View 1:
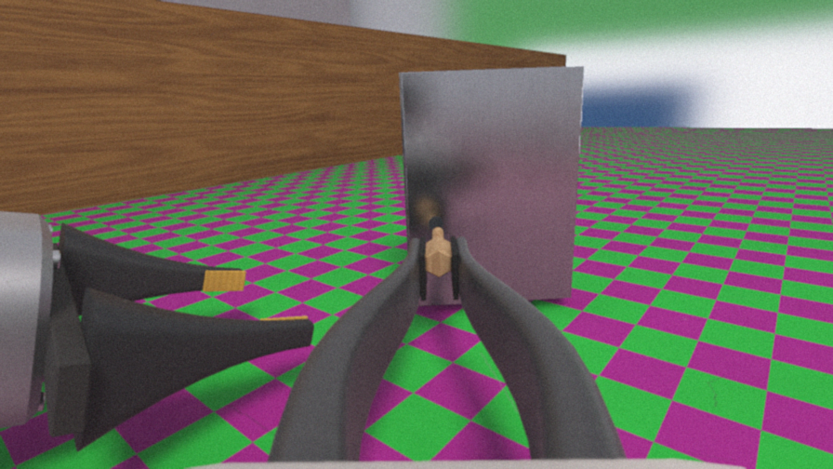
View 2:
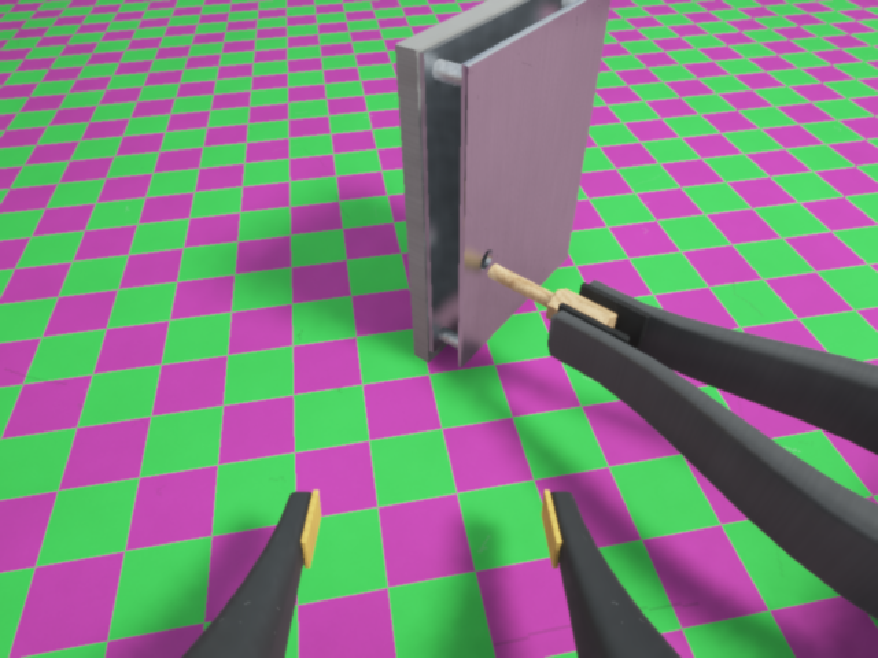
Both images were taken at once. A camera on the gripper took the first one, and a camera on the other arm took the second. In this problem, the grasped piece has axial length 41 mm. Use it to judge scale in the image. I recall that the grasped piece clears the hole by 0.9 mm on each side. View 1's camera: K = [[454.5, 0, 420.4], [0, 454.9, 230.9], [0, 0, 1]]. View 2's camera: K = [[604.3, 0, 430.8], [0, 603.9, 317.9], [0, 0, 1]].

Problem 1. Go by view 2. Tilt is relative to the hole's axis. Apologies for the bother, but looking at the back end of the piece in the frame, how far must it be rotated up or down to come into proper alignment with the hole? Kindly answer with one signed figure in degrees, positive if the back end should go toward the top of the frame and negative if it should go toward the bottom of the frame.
+2.9°
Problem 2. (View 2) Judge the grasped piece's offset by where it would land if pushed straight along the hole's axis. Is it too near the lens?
No
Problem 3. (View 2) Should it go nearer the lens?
Yes
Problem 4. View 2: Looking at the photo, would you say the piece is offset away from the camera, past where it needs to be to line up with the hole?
Yes
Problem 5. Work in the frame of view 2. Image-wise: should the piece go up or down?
Up
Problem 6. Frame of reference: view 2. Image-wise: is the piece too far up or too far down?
Too far down
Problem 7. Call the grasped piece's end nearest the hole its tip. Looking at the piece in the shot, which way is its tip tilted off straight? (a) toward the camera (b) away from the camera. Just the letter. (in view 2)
b
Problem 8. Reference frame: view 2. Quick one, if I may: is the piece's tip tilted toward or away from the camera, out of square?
Away
